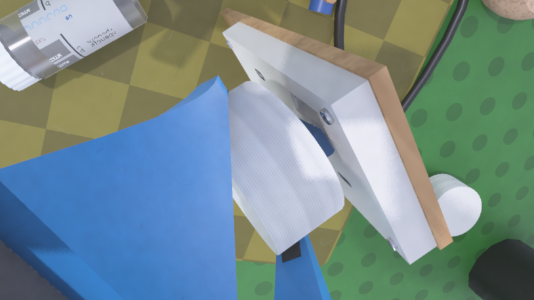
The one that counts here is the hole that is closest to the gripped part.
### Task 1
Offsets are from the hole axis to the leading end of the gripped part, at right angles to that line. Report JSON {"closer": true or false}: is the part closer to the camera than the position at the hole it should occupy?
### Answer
{"closer": false}

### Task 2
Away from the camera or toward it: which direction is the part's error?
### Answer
Away from the camera.

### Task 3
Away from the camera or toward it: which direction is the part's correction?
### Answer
Toward the camera.

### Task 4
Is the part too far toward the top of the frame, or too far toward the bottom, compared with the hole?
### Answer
Too far toward the bottom

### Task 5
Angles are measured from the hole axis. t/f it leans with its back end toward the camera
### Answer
true

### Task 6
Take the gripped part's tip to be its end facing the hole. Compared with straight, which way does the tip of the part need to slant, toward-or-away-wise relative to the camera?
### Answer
Toward the camera

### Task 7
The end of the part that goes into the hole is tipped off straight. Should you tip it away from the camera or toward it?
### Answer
toward
